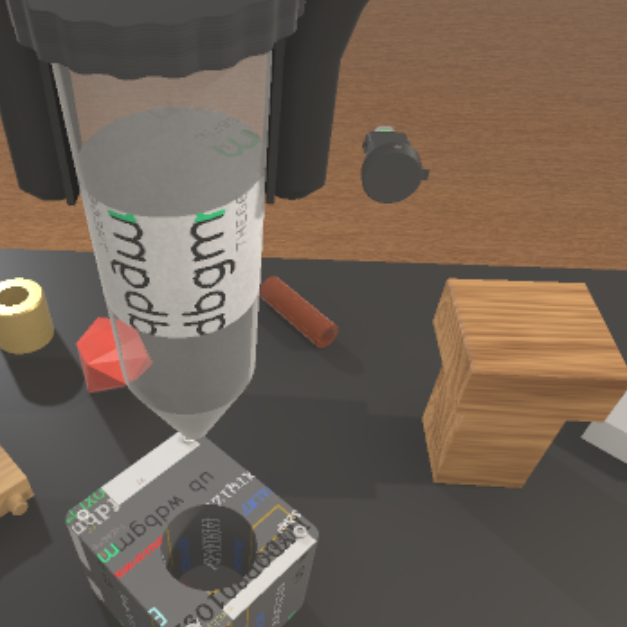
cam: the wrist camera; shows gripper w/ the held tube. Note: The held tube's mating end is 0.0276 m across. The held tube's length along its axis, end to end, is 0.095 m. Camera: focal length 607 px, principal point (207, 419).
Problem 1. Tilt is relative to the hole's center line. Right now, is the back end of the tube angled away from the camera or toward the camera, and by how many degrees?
Toward the camera, 6 degrees
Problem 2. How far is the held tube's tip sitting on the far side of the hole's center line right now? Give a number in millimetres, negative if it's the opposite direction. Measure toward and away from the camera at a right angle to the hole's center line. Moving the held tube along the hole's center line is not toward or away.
-0.5
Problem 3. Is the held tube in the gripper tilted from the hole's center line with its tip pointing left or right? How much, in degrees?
1° right
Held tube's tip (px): (194, 427)
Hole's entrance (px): (208, 545)
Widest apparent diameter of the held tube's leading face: 29 px
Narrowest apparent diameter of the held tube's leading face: 24 px
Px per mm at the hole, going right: 3.2
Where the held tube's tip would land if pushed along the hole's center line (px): (201, 547)
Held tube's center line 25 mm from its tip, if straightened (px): (189, 350)
